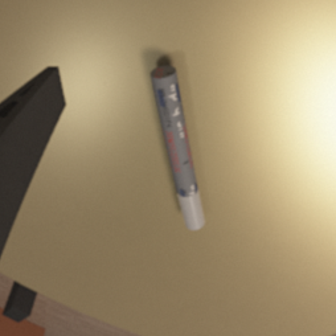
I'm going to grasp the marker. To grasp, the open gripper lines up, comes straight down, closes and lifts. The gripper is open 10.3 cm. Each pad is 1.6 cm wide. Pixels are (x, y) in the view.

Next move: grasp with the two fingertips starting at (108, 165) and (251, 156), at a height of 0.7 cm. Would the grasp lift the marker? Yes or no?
Yes
